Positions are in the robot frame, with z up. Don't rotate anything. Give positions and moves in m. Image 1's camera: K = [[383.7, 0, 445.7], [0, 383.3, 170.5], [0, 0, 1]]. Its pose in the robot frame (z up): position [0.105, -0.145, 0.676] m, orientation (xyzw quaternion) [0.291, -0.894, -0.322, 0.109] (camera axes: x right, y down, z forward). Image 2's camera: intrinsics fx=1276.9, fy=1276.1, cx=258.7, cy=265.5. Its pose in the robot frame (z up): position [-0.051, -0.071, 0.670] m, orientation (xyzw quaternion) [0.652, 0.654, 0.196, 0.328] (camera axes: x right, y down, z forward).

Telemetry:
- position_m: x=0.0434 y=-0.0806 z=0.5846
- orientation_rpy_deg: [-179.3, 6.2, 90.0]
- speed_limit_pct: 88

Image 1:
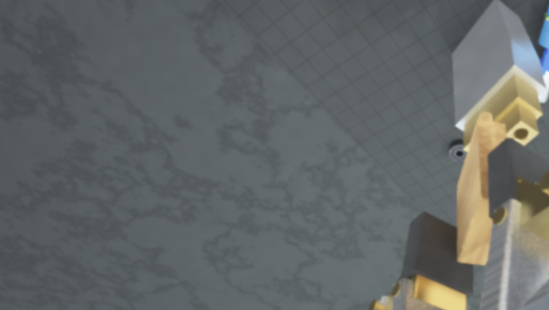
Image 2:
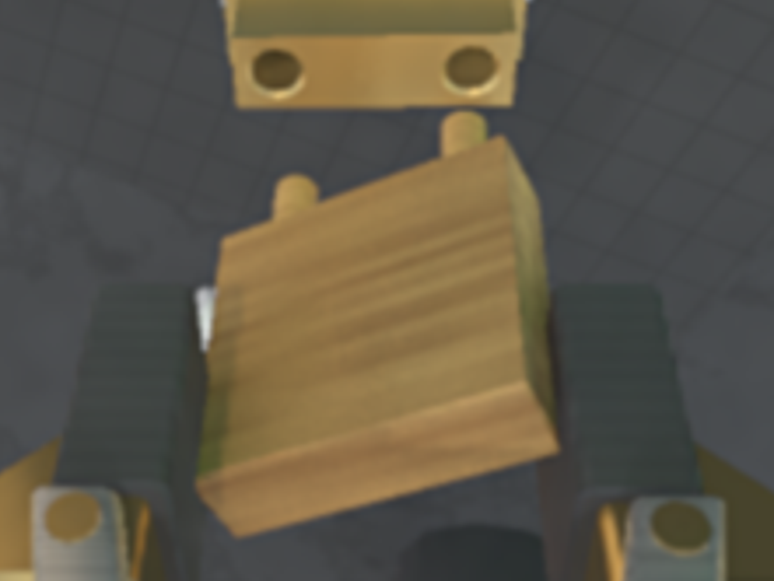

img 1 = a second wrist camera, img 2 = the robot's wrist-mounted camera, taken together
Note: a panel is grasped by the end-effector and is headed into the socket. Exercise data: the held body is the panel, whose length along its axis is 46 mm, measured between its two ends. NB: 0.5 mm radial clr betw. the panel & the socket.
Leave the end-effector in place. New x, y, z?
x=0.0434 y=-0.0806 z=0.5846
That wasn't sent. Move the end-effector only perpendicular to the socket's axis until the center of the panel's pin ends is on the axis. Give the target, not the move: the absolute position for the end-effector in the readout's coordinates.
x=0.0314 y=-0.0812 z=0.5847
